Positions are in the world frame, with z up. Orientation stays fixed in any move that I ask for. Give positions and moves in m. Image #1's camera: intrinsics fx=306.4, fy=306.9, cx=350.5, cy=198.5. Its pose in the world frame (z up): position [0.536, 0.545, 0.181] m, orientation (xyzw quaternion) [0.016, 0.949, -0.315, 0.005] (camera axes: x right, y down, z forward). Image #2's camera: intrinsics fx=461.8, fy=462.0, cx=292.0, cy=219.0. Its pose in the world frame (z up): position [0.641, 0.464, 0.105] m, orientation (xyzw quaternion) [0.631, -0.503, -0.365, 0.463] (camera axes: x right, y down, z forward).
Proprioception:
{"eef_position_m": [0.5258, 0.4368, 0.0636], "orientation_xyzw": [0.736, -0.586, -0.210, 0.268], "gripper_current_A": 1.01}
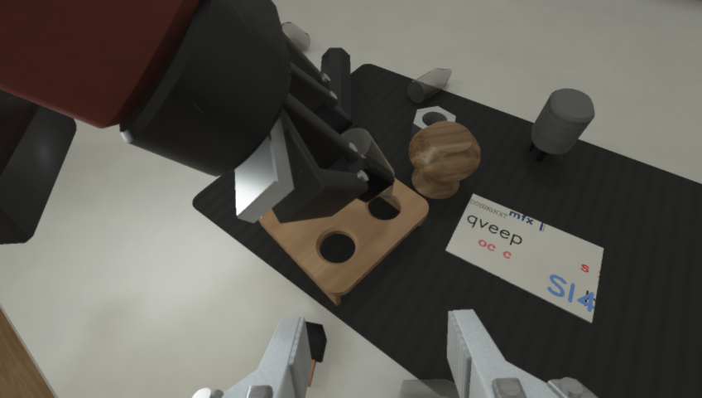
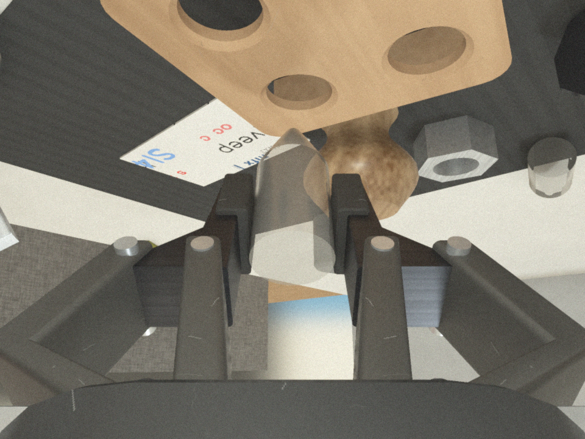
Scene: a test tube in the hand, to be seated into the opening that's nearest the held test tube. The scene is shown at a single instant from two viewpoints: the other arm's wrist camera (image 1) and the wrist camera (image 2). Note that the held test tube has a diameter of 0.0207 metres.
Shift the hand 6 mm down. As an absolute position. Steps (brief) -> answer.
Now at [0.5258, 0.4368, 0.0636]
Move by [0.0000, 0.0000, -0.0060]
x: 0.5258 + 0.0000 = 0.5258
y: 0.4368 + 0.0000 = 0.4368
z: 0.0636 - 0.0060 = 0.0576
=> [0.5258, 0.4368, 0.0576]

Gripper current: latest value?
1.01 A
